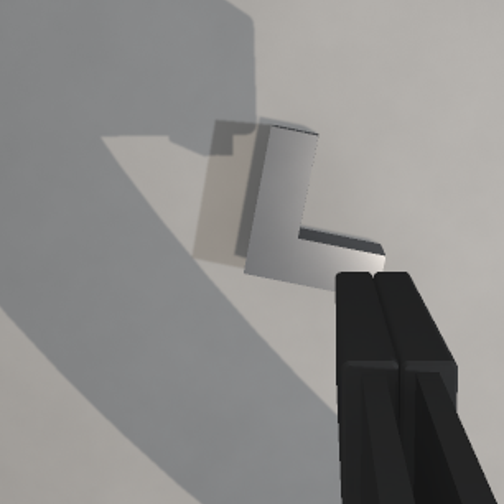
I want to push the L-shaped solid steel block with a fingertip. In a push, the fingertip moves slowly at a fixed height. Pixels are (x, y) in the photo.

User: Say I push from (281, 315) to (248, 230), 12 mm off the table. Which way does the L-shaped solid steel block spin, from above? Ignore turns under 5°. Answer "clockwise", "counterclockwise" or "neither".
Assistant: clockwise
